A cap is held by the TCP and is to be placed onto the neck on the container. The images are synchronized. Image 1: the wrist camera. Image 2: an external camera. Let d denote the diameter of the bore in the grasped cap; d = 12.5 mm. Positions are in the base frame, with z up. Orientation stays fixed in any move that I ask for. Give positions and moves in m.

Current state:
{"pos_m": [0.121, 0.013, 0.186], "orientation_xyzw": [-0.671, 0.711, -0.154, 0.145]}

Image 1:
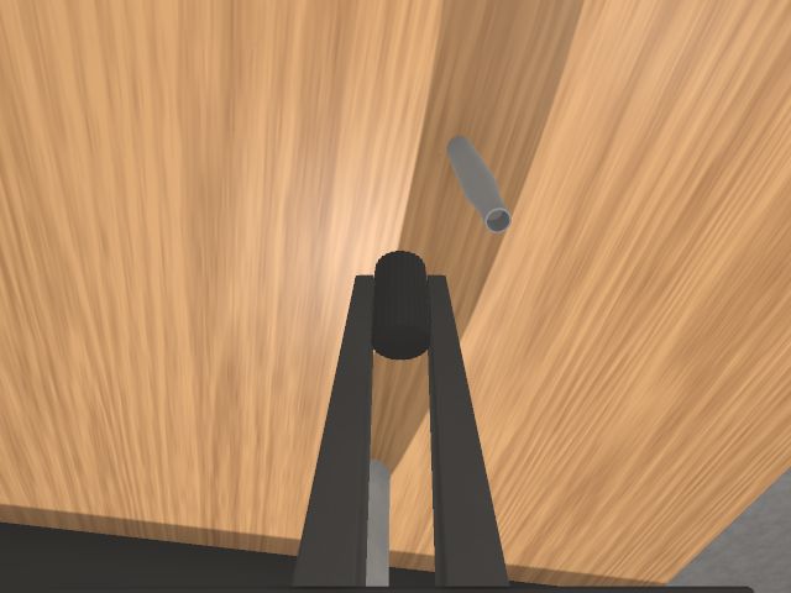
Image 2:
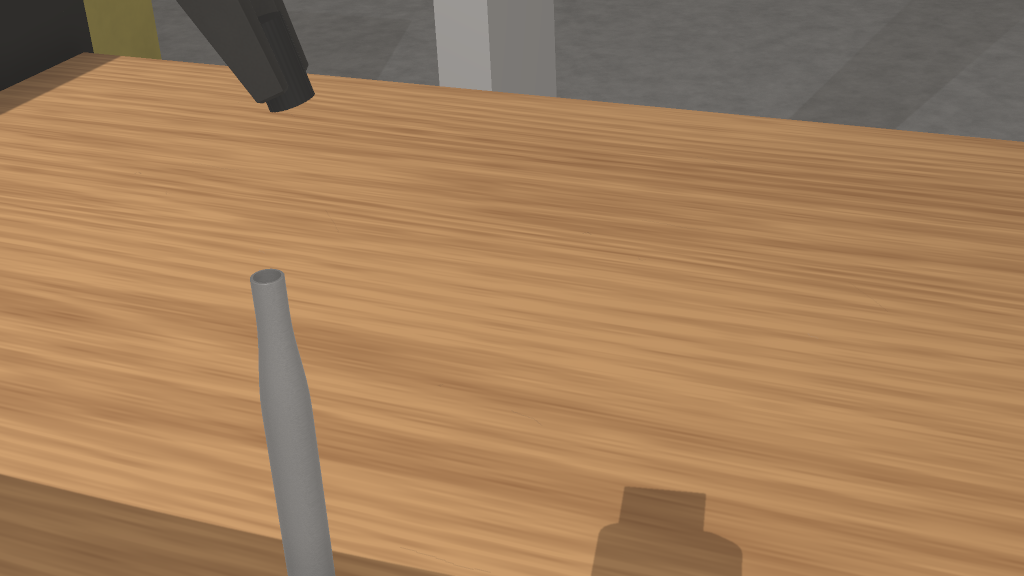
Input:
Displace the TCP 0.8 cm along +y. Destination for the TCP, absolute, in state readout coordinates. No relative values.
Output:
[0.121, 0.021, 0.186]

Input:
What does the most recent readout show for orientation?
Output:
[-0.671, 0.711, -0.154, 0.145]
